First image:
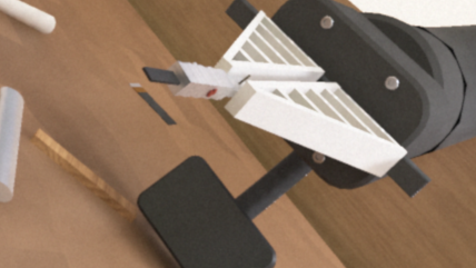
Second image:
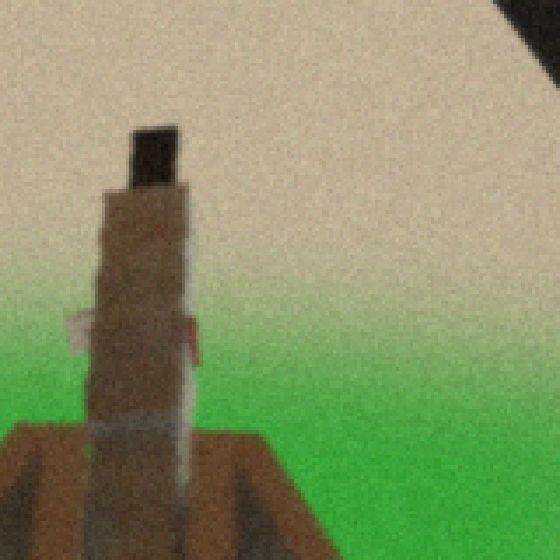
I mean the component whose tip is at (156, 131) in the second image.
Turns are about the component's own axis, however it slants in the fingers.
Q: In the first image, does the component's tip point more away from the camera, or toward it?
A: toward
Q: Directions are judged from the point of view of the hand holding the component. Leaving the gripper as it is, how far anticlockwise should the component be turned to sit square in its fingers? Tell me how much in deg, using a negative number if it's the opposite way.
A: -11
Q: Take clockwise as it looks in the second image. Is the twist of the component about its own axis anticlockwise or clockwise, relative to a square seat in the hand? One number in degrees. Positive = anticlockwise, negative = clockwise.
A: 11
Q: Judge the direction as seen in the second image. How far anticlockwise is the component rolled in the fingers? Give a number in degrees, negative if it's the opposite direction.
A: 11
